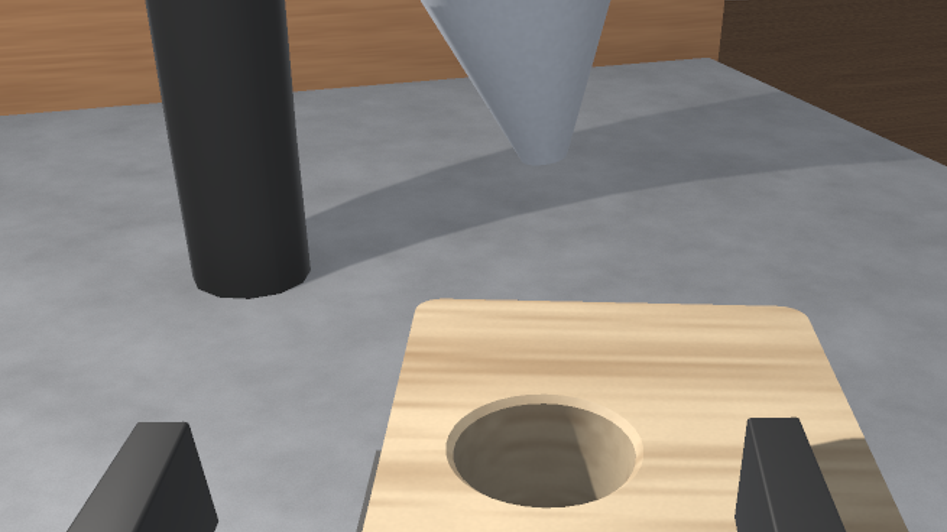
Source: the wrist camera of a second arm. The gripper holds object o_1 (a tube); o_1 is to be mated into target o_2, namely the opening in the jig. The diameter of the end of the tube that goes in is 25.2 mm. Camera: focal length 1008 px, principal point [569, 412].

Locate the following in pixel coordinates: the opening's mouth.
[545, 446]

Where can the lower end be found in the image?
[544, 156]

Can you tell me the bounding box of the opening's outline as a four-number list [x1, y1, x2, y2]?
[453, 398, 636, 502]

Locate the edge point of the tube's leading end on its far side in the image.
[544, 149]

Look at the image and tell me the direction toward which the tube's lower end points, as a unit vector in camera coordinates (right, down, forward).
[0.13, 0.83, 0.55]

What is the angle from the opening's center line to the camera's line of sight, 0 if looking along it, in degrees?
55 degrees

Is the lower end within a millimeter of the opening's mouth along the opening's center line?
No

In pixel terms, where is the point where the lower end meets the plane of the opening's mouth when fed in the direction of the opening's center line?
[538, 427]

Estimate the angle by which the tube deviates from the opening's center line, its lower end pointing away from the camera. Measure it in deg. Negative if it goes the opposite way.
0

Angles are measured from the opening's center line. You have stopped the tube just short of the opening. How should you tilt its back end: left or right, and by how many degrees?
Right, 9°

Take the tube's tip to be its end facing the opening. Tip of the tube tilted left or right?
Right

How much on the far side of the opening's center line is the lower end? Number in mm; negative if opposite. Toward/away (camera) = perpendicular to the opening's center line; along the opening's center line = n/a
5.3

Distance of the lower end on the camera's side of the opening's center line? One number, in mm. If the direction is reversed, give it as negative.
-5.3
